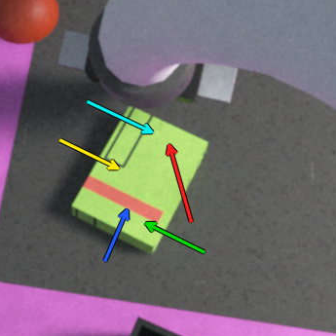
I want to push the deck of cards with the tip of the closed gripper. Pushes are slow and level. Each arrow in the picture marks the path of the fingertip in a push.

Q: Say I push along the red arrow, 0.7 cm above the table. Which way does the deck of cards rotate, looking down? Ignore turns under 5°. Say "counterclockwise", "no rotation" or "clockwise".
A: counterclockwise
